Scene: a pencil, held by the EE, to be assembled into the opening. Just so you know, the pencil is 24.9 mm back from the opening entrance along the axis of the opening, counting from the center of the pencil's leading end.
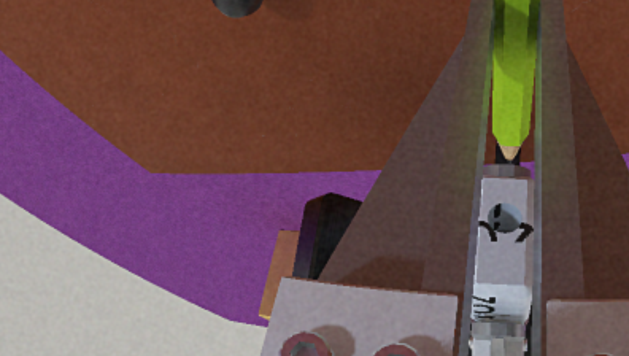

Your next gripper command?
Shift the pencil 1 mm closer to the camera. Then guide it straight in.
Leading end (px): [509, 162]
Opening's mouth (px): [504, 217]
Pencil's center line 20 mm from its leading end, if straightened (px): [511, 107]
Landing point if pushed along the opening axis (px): [506, 213]
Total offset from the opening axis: 1 mm
